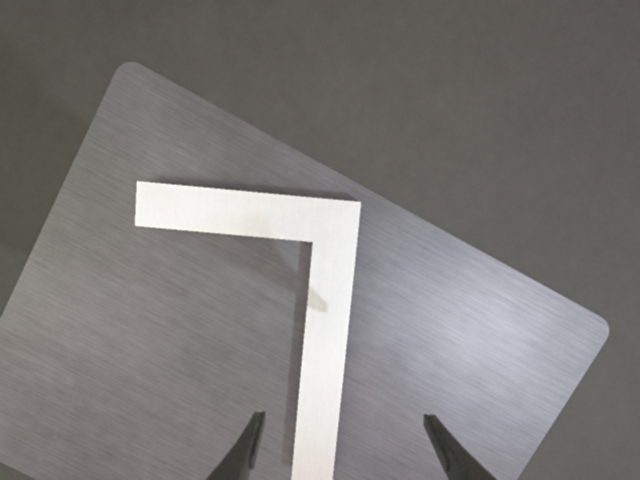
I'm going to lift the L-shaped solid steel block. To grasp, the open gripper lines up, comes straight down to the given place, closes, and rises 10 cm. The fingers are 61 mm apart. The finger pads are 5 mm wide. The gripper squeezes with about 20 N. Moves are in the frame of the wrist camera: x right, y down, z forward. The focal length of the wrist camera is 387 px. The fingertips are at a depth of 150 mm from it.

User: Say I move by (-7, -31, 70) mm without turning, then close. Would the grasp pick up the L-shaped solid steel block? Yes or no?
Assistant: Yes
